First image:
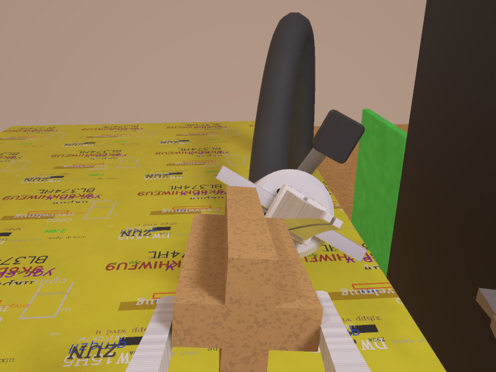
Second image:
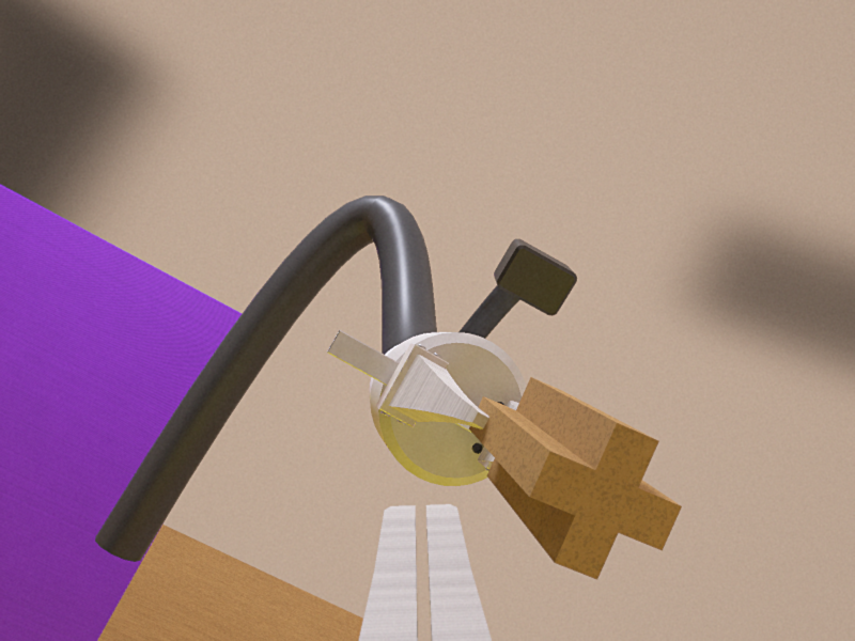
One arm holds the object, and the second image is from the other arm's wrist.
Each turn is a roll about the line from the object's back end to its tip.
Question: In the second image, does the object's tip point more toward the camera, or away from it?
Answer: toward

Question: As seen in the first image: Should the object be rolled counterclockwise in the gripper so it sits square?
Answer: yes
